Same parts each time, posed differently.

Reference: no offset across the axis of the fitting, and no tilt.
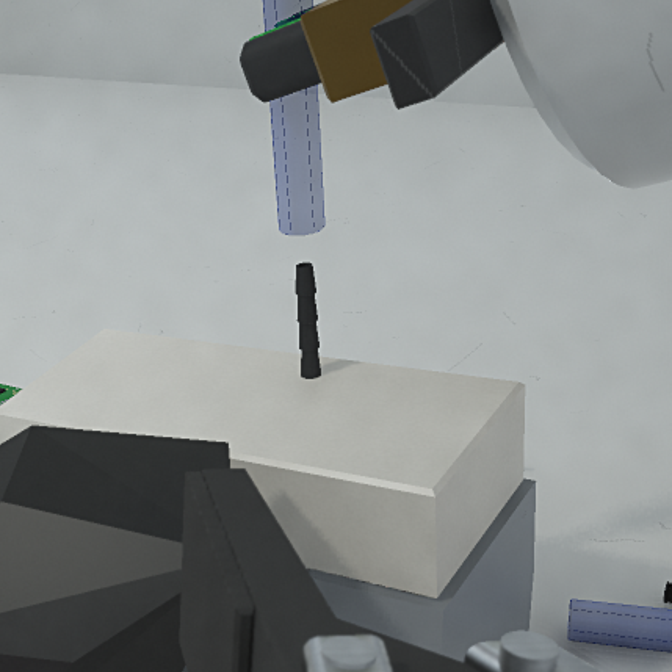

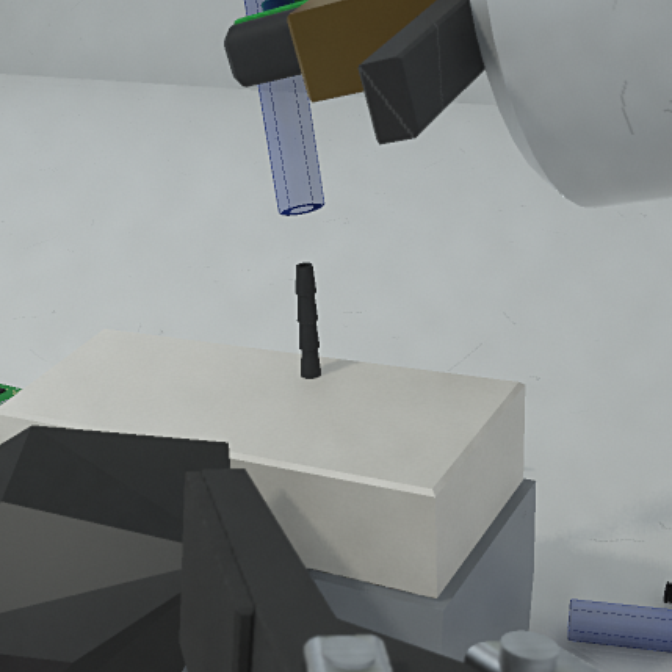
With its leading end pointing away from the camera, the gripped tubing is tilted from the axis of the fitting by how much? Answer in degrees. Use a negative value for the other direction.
-7

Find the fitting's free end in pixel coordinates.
(304, 265)

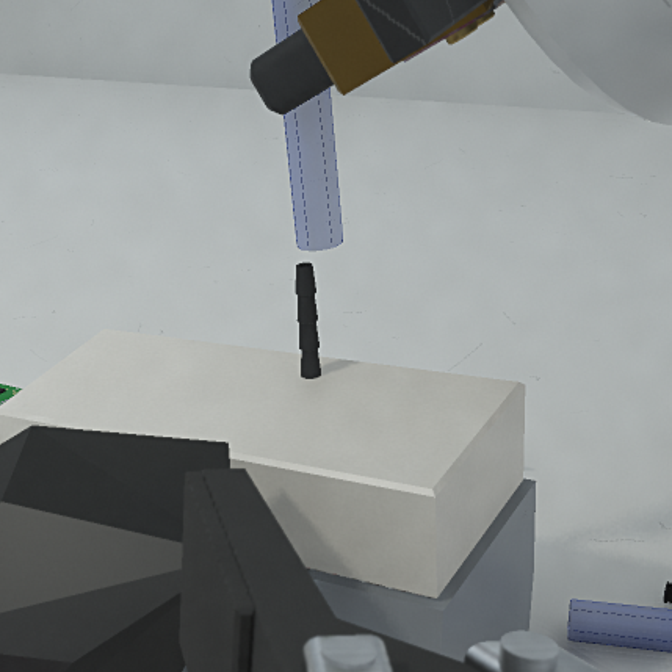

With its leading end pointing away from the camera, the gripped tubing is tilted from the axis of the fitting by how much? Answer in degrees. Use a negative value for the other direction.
-3

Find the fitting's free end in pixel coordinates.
(304, 265)

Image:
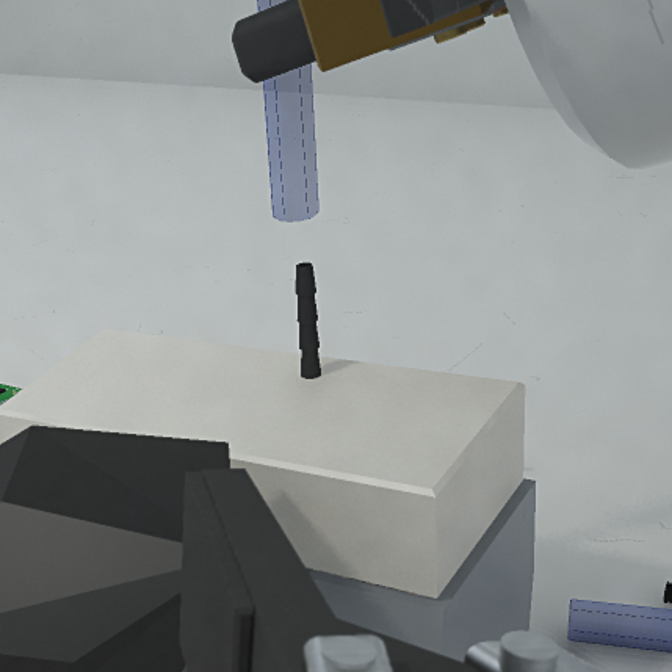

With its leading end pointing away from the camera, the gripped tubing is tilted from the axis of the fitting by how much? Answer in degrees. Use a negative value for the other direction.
2

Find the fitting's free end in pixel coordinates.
(304, 265)

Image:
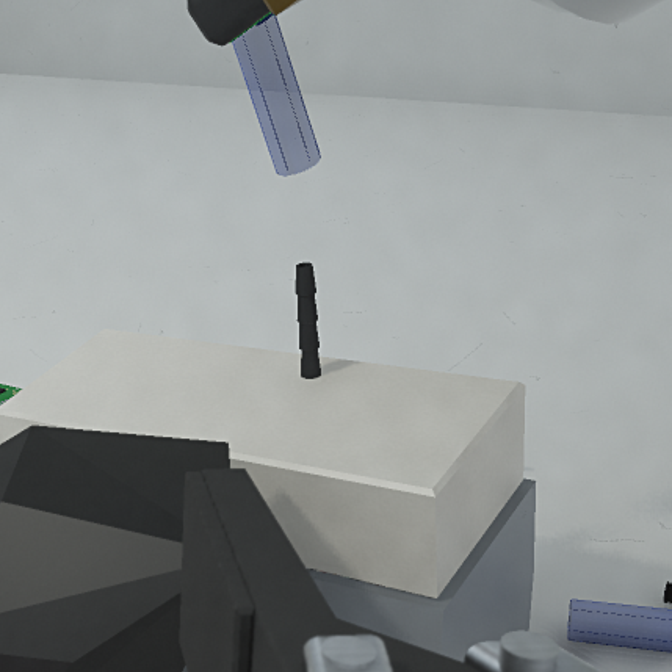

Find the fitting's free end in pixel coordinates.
(304, 265)

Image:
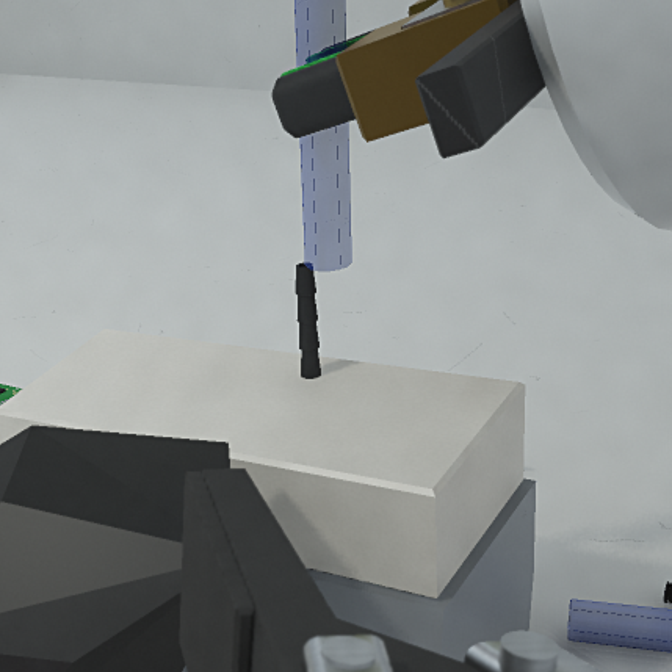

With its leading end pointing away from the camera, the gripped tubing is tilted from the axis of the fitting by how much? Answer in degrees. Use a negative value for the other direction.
-2

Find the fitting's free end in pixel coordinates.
(304, 265)

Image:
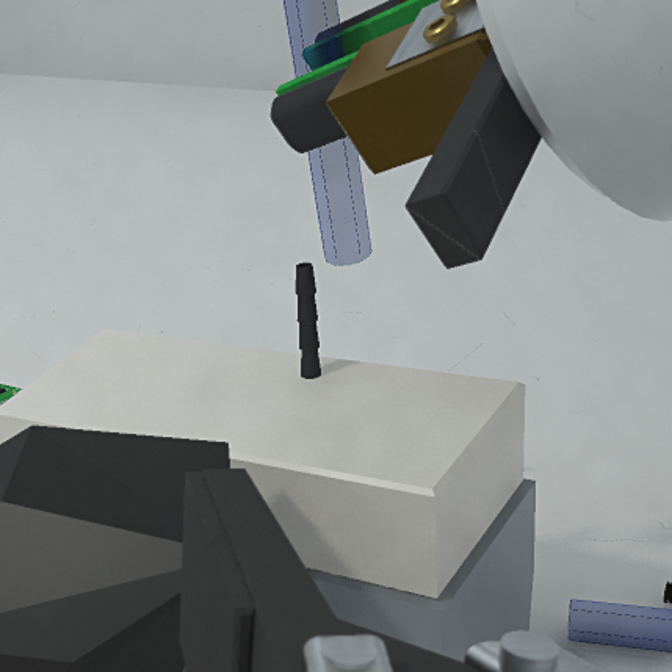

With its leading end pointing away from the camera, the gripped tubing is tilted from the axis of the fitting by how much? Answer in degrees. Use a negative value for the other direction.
6

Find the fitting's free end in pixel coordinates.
(304, 265)

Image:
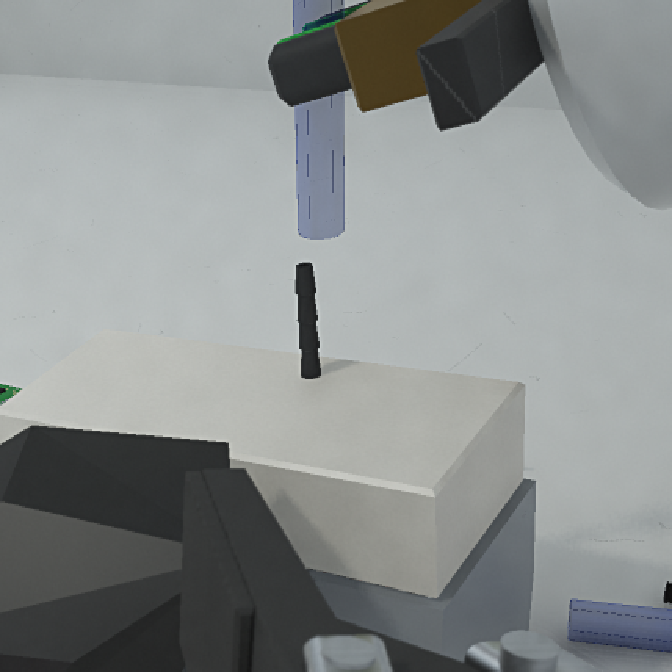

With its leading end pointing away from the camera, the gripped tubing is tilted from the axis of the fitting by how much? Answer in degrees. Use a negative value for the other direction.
1

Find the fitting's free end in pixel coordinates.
(304, 265)
